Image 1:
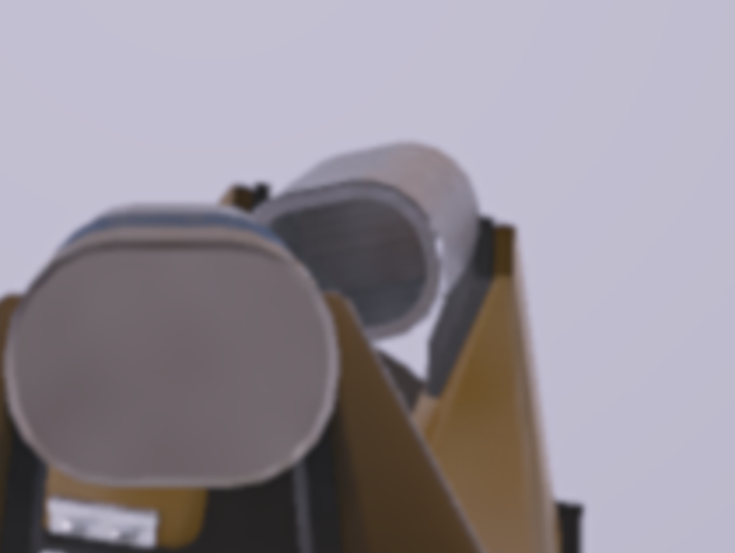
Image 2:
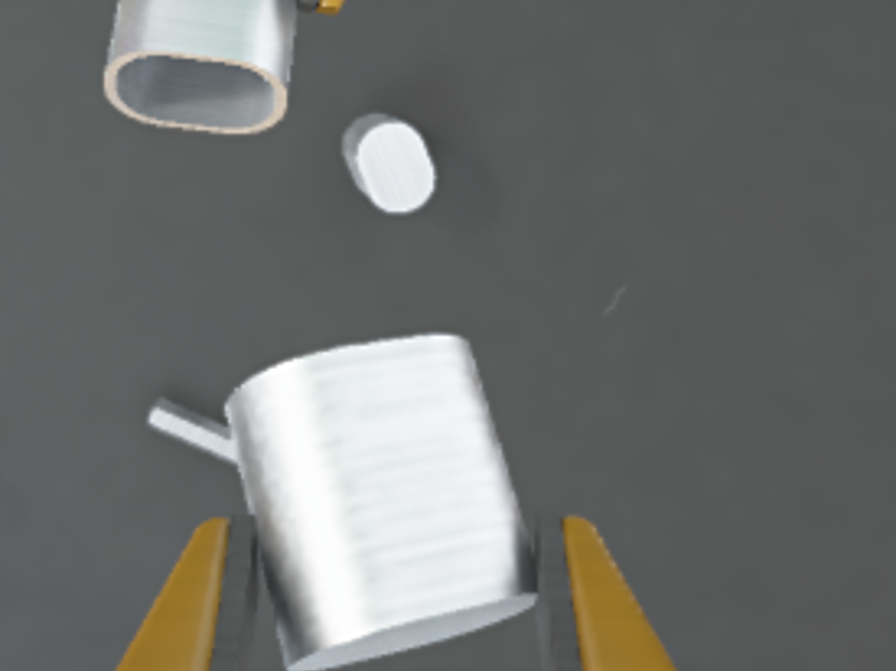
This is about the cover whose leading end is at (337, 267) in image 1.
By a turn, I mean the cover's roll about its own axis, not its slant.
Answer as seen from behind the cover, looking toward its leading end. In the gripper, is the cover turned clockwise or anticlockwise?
Clockwise
